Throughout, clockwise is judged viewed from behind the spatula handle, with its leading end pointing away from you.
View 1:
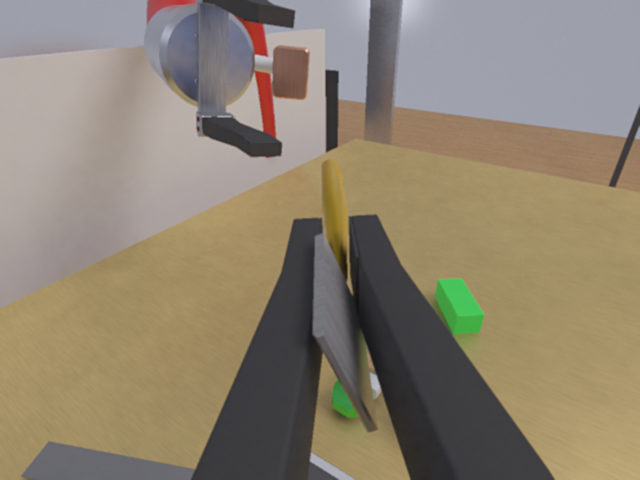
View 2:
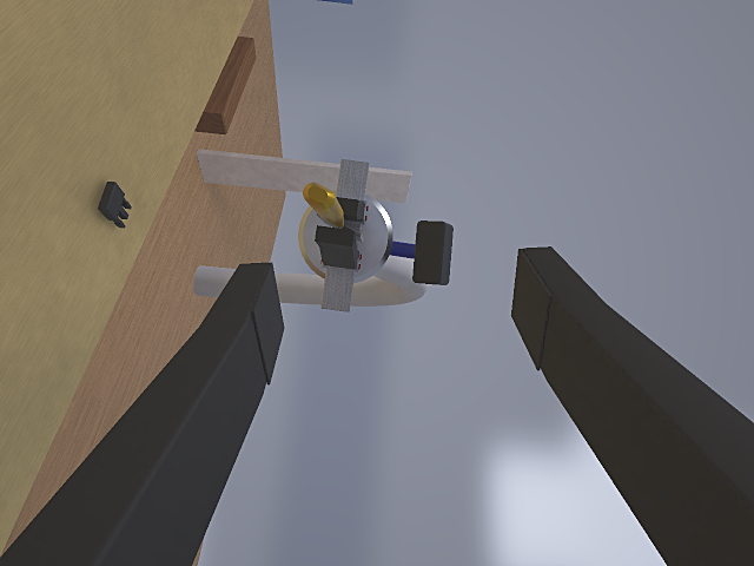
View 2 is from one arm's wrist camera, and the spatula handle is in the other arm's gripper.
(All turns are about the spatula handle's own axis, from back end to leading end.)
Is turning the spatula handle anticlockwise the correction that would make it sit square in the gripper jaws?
no
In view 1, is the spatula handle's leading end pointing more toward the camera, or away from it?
away
